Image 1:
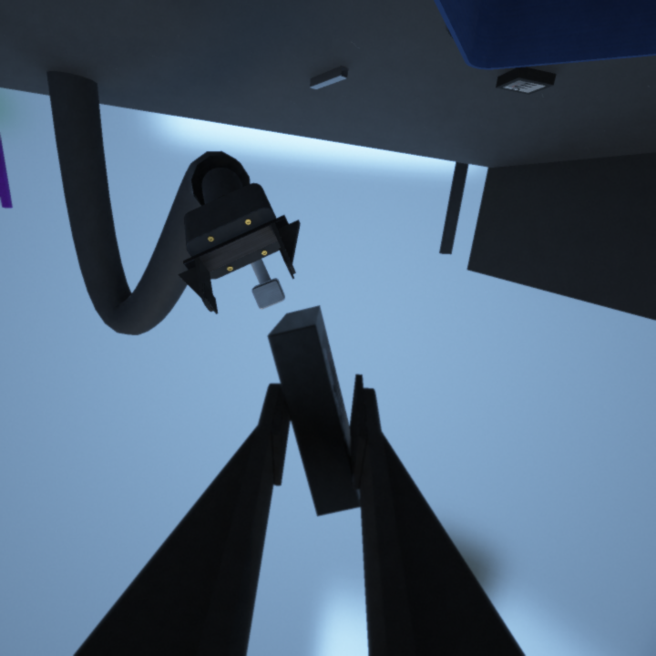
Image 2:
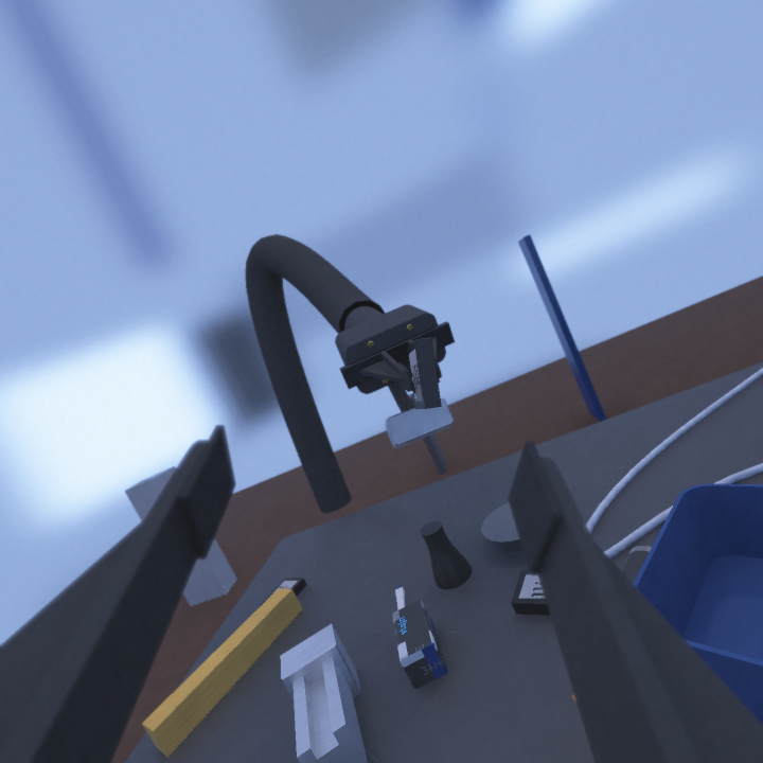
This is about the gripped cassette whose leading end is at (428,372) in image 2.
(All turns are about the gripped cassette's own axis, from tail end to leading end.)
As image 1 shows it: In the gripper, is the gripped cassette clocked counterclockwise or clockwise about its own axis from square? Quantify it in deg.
counterclockwise, 17 degrees
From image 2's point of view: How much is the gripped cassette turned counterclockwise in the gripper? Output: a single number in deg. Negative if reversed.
-17
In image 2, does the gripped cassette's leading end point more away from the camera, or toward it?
toward
